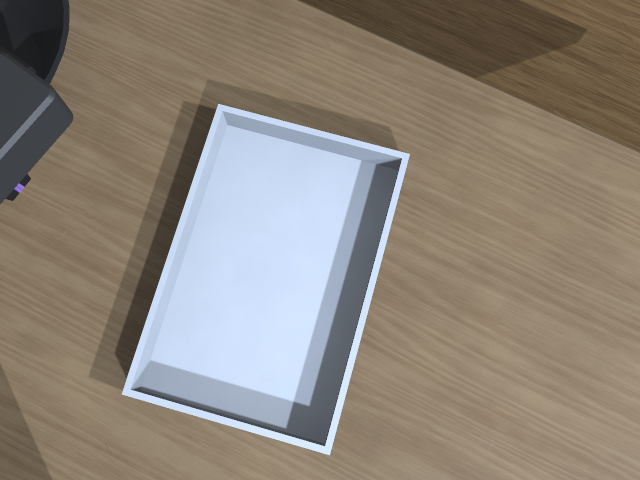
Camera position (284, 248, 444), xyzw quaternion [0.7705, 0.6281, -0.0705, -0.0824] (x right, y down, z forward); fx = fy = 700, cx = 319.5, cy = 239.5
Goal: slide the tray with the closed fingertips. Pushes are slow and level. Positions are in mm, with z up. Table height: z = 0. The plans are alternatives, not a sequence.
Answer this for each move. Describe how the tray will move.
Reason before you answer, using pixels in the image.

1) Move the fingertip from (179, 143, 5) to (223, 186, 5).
Center of mass: (273, 275)
Path: (129, 262) to (207, 317)
Looking along the push, its line passes 45 mm right of the center of mass.
Pushing on the right turns it counterclockwise.
Answer: It slides, and turns counterclockwise by about 15° (seen from above).

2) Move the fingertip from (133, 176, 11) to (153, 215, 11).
Center of mass: (273, 275)
Path: (167, 182) to (232, 200)
Looking along the push, its line passes 39 mm left of the center of mass.
Pushing on the left turns it clockwise.
Answer: It slides, and turns clockwise by about 10° (seen from above).

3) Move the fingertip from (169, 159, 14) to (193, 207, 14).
Center of mass: (273, 275)
Path: (148, 239) to (229, 262)
Looking along the push, its line passes 1 mm right of the center of mass.
That leaves almost no lever to turn it.
Answer: It slides along with almost no turn.
